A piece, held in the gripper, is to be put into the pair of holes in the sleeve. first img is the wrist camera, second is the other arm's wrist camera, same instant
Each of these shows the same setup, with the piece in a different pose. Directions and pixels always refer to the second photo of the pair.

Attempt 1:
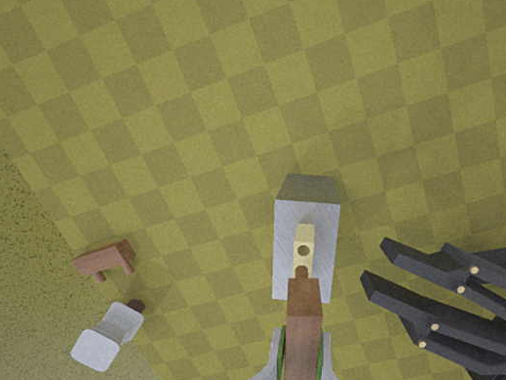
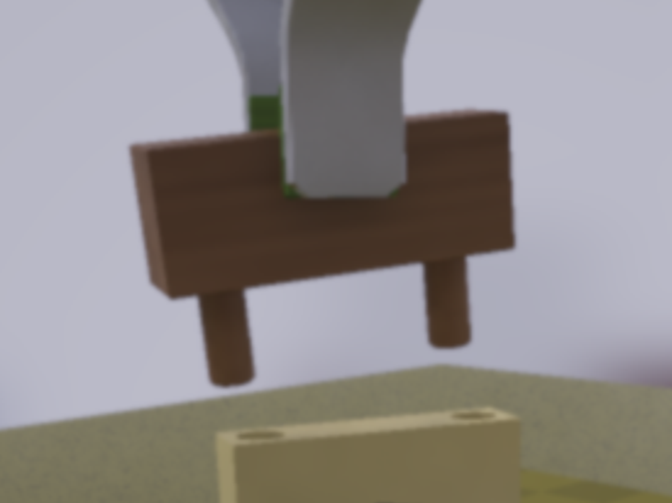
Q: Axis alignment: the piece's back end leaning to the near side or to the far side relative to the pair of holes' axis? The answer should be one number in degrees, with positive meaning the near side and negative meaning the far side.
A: +7.1
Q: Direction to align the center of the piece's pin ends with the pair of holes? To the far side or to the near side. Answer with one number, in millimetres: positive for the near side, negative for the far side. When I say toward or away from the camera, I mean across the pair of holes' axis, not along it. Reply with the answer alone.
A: -1
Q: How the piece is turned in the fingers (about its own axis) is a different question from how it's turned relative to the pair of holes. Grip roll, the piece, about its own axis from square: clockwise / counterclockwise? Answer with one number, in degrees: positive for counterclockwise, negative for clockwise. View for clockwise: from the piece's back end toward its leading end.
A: -0.3
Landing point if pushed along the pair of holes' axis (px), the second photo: (347, 427)
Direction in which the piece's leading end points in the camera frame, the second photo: [0.07, 0.93, 0.36]

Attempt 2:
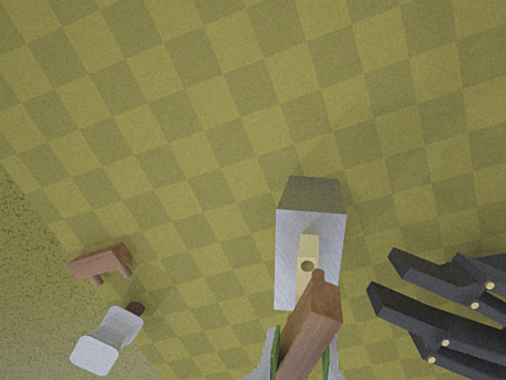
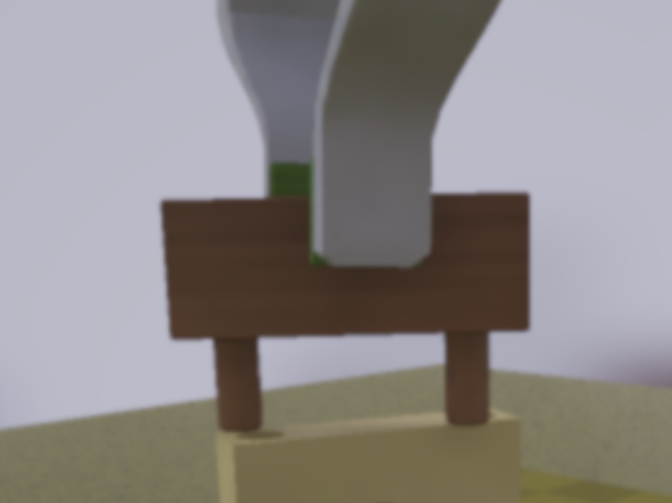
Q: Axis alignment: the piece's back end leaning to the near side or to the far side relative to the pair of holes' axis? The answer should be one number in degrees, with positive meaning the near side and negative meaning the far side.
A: 0.0
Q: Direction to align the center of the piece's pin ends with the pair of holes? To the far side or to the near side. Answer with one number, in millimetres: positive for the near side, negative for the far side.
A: -1
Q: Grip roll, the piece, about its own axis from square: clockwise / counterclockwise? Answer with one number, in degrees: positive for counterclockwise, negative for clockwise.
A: -20.1
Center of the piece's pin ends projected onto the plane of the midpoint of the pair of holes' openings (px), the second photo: (354, 426)
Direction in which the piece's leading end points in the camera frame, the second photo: [0.02, 0.97, 0.24]

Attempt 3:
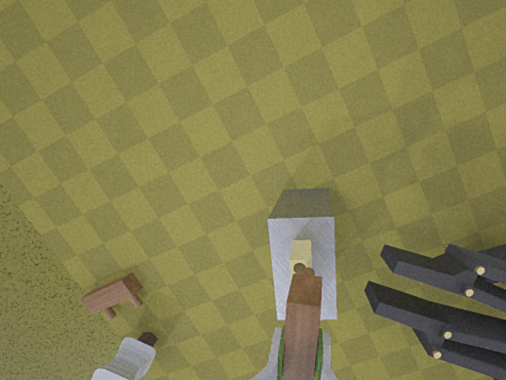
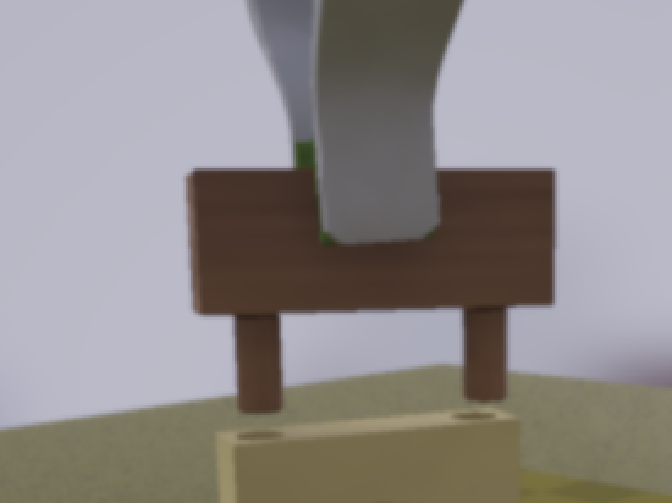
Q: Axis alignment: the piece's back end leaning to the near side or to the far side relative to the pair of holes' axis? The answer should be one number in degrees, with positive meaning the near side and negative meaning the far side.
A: -2.3
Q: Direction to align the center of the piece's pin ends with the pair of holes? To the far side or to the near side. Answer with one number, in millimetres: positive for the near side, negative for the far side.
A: -3
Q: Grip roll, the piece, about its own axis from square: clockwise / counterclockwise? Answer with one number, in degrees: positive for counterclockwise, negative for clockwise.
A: 0.0
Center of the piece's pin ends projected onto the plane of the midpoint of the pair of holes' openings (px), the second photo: (376, 428)
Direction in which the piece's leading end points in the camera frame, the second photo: [0.02, 0.98, 0.20]

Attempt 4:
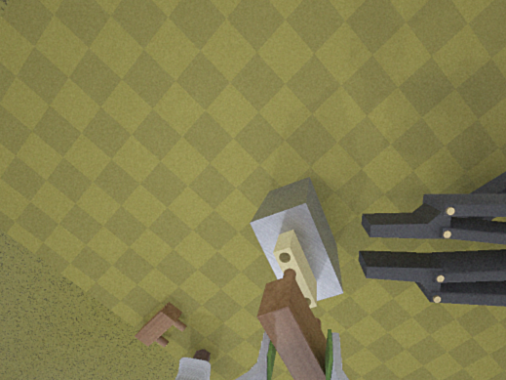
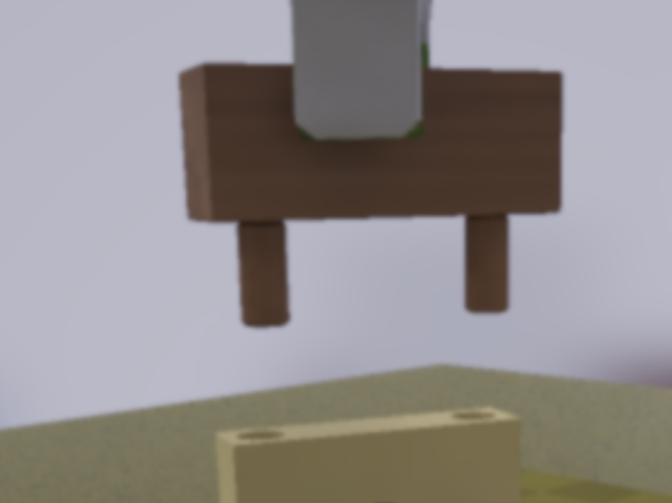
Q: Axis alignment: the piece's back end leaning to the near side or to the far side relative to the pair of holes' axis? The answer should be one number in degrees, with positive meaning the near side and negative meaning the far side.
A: +1.0
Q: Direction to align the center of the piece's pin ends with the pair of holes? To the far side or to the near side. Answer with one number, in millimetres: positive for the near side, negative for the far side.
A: -6
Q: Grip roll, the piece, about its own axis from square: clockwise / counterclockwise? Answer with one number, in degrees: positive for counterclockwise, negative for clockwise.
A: +26.9
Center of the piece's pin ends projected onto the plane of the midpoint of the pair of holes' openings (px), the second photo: (383, 431)
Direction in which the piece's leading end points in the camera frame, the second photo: [0.01, 0.97, 0.26]

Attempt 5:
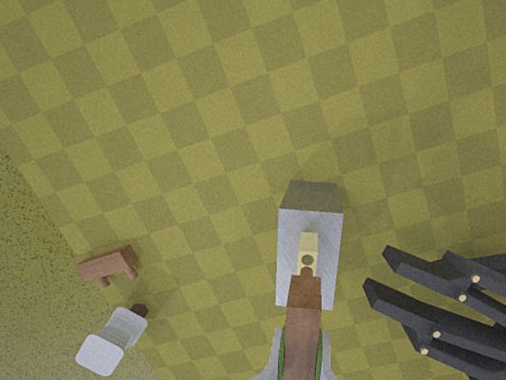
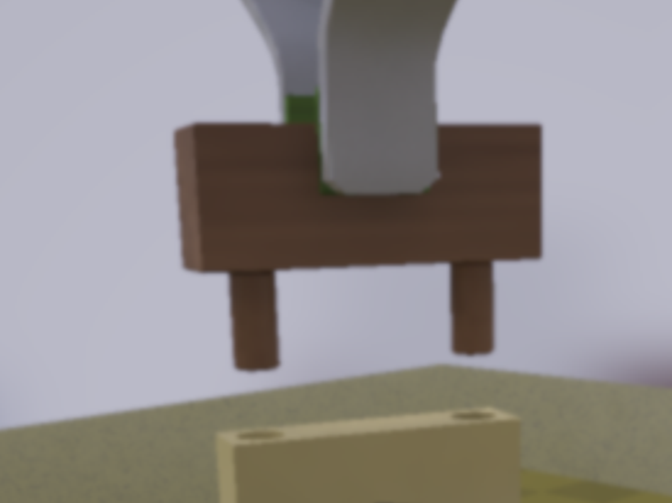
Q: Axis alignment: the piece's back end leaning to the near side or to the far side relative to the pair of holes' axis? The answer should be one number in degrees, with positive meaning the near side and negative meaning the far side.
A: 0.0
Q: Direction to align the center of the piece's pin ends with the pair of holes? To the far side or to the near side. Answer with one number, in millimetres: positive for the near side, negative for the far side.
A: 0
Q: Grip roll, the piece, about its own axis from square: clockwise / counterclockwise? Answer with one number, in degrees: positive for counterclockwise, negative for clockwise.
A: 0.0
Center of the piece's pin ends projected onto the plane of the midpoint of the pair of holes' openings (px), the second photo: (370, 425)
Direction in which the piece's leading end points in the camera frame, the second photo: [0.02, 0.97, 0.24]
